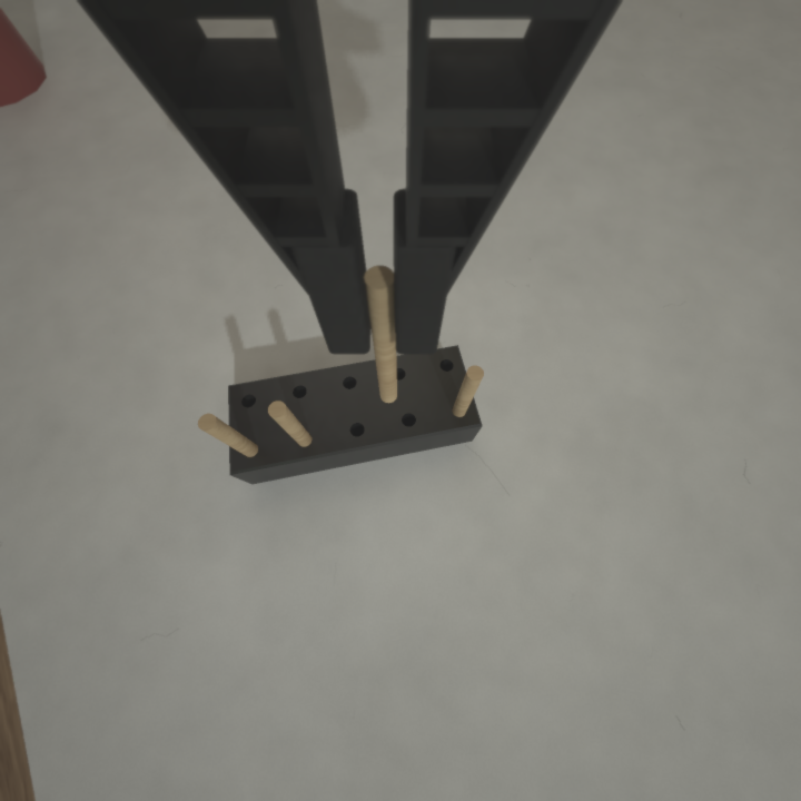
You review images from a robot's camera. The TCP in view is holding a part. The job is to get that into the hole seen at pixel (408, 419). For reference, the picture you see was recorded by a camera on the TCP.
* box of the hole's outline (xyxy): [401, 413, 415, 426]
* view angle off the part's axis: 23 degrees
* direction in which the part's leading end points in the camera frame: [0.00, 0.38, 0.93]
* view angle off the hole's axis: 19 degrees
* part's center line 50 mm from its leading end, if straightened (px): [382, 315]
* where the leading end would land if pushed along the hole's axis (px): [391, 424]

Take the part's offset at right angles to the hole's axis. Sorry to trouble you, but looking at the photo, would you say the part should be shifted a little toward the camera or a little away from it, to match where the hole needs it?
away

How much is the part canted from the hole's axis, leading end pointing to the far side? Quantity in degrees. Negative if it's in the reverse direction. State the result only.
0
